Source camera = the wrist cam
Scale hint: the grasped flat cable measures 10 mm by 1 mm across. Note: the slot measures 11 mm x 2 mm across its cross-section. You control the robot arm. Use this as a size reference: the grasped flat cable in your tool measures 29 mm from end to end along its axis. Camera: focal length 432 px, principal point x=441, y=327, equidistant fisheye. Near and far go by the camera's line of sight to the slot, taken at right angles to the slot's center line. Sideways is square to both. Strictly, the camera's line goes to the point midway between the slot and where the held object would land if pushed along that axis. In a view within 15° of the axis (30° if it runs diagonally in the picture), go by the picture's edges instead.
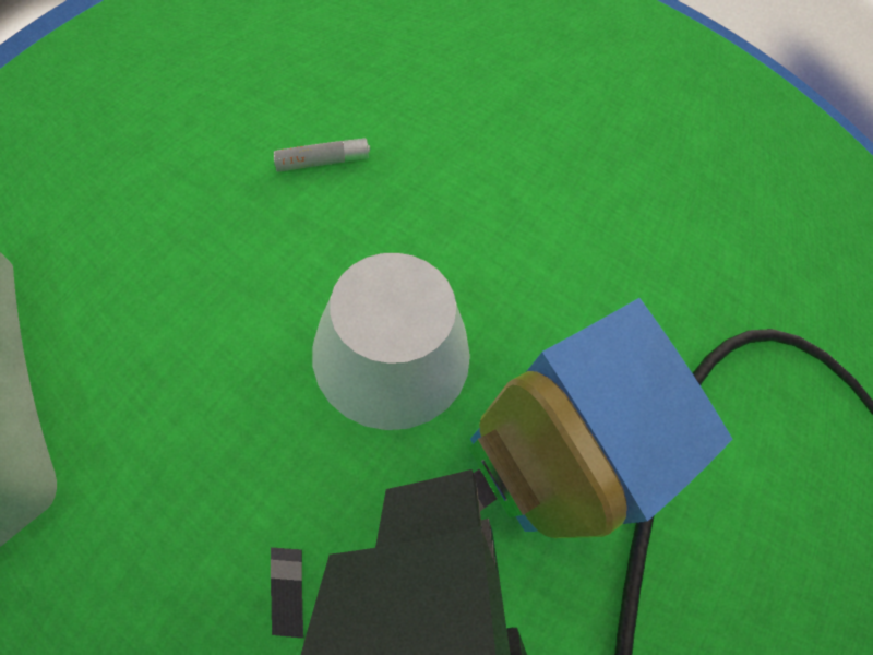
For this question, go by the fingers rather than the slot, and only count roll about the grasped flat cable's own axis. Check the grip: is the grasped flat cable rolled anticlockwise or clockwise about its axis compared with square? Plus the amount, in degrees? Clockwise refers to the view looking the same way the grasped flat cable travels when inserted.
Anticlockwise, 5°
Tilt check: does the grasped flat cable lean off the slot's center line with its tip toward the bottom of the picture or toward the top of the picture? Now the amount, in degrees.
Up, 6°
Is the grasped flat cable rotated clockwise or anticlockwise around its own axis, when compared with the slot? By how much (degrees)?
Clockwise, 33°
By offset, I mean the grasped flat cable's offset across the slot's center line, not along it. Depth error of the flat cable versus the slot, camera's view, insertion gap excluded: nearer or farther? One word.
farther
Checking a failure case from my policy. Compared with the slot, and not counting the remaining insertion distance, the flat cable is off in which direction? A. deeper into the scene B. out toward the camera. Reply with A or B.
A
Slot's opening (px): x=494, y=480
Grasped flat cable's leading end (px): x=488, y=484
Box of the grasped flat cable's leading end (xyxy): [479, 468, 497, 498]
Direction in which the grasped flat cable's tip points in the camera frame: [0.82, -0.50, 0.27]
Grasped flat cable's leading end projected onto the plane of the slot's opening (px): x=492, y=481
